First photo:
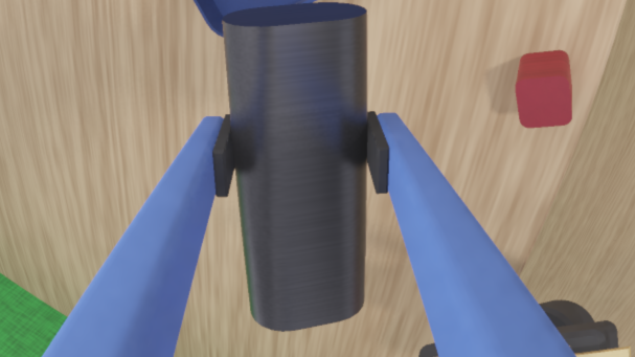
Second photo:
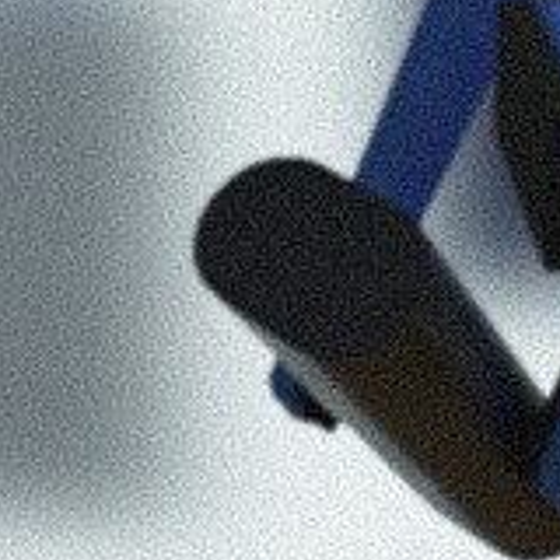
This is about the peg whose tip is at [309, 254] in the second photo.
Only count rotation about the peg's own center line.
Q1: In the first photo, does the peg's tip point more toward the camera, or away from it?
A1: away

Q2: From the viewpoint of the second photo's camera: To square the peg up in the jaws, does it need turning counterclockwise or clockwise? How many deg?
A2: 13 degrees counterclockwise

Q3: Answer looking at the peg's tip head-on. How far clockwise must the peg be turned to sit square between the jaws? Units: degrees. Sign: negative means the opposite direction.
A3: -13
